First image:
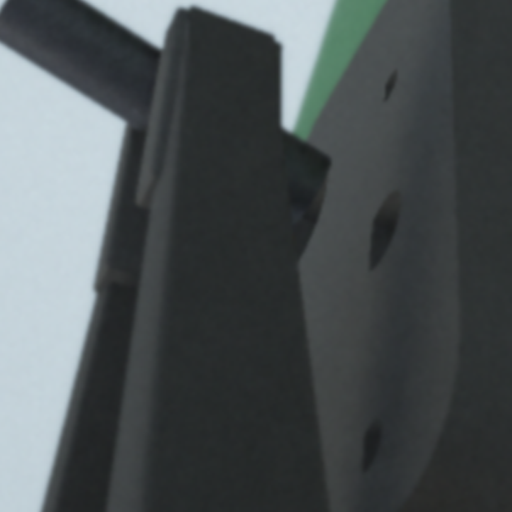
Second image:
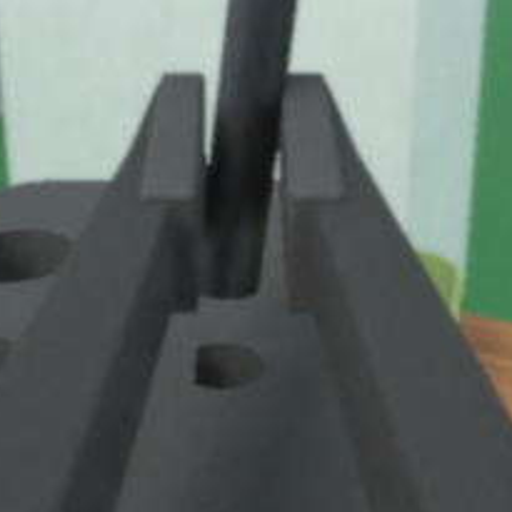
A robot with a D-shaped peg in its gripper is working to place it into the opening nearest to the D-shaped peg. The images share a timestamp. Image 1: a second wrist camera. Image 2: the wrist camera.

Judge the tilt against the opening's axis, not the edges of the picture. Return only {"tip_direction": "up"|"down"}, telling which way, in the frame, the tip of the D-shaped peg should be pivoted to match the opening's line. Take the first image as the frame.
{"tip_direction": "up"}
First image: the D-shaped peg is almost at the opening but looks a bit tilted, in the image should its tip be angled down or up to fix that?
its tip should be angled up.
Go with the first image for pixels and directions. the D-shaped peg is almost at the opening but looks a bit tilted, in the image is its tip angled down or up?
its tip is angled down.
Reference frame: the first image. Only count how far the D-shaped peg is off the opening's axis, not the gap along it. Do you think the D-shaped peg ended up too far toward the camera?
No
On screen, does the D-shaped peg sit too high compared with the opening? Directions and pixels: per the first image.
Yes
